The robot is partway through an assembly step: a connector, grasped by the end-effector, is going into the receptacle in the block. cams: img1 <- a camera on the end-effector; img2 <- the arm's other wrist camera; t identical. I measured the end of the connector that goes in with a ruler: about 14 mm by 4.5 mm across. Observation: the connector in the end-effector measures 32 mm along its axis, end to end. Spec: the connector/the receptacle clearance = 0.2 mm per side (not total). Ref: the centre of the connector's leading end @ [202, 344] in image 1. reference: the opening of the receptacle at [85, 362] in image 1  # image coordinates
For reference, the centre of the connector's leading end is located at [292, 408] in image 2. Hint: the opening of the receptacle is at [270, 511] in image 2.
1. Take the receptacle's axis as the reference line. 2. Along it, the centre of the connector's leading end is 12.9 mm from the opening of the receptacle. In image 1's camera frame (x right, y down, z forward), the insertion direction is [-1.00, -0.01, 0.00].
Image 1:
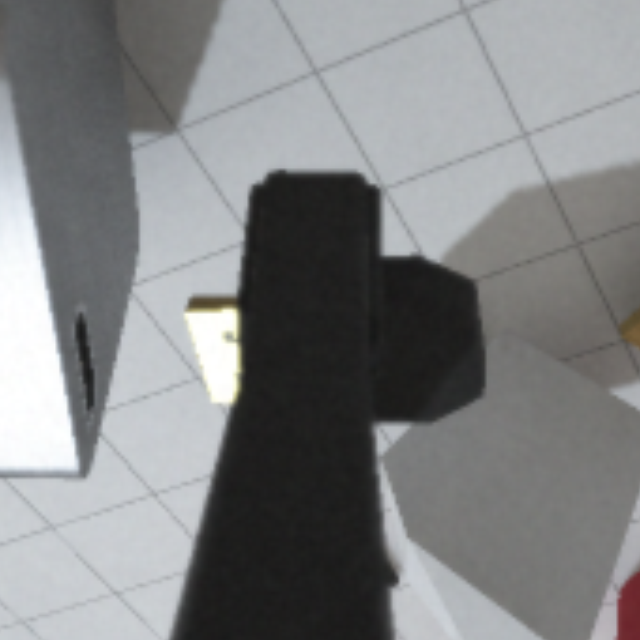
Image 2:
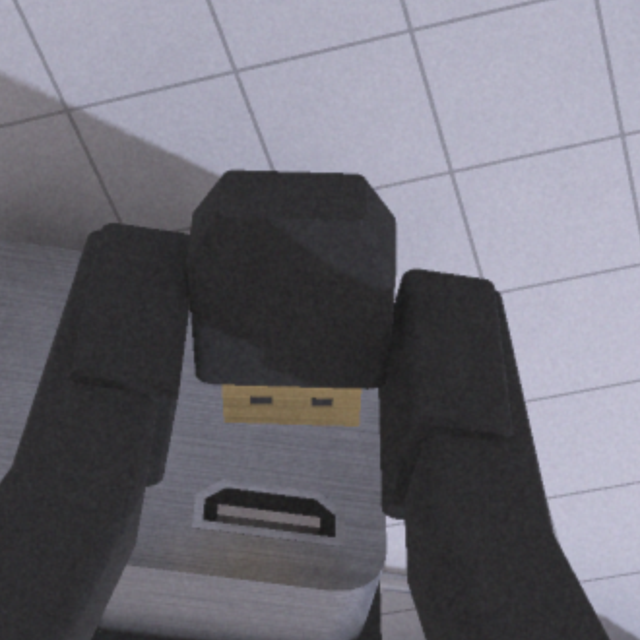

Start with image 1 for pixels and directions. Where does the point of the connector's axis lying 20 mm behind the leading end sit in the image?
[373, 341]
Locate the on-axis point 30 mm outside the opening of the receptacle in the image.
[351, 365]
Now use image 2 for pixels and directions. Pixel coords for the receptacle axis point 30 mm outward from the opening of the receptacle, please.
[321, 310]
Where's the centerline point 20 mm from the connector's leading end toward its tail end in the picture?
[292, 282]
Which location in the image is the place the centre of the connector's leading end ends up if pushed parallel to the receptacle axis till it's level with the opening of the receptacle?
[272, 488]
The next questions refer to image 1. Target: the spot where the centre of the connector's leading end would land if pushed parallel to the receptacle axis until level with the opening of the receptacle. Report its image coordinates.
[90, 342]
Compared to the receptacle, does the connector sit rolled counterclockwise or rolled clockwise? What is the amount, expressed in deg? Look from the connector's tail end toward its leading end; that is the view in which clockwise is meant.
0 deg
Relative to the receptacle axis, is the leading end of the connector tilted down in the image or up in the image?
down
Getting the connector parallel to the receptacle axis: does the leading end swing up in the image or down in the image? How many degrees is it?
2 deg up
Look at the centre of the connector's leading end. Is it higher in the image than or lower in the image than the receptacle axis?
higher
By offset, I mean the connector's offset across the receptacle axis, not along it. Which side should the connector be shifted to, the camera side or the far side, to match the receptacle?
The camera side, 2.4 mm.
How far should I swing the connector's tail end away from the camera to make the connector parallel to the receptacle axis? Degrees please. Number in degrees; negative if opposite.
12
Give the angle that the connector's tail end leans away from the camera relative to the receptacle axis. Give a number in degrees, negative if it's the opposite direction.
-12
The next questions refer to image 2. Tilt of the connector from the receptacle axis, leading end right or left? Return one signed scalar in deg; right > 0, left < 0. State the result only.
8
